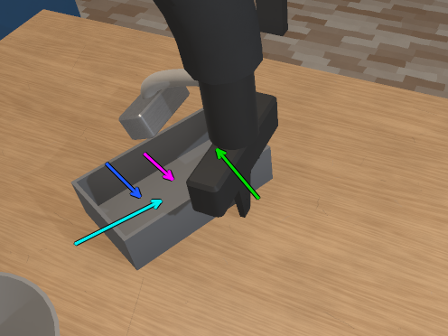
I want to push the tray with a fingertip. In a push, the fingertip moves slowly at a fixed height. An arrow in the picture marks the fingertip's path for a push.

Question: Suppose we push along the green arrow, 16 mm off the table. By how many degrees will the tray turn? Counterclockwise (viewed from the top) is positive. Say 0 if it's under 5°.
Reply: 33
